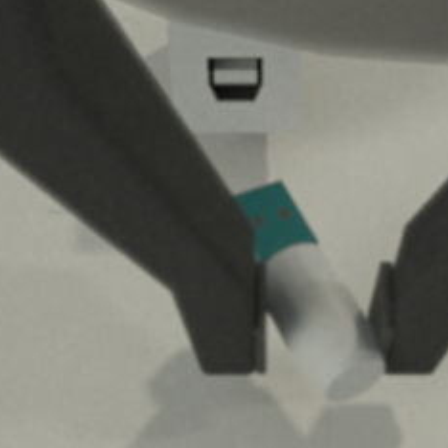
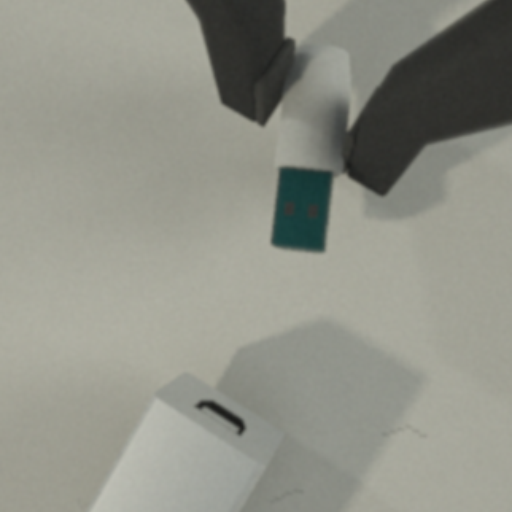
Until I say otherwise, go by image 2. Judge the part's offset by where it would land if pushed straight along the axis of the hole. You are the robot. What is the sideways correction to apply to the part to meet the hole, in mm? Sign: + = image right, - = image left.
+2.8 mm
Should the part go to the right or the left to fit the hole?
It should go to the right.
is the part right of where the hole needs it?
no
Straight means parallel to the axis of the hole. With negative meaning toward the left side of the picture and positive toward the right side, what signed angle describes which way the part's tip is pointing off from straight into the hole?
+24°
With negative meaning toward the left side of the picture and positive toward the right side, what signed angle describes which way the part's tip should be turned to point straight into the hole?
-24°
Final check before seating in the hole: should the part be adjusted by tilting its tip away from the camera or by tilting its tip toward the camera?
It should be adjusted by tilting its tip 10° away from the camera.
